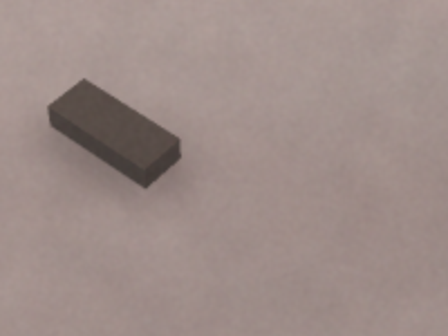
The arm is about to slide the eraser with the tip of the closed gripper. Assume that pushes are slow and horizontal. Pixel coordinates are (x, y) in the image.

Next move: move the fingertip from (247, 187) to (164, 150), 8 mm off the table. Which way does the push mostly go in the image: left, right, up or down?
left

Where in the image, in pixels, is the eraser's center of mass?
(113, 132)

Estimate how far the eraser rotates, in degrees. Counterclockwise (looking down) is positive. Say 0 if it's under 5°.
0
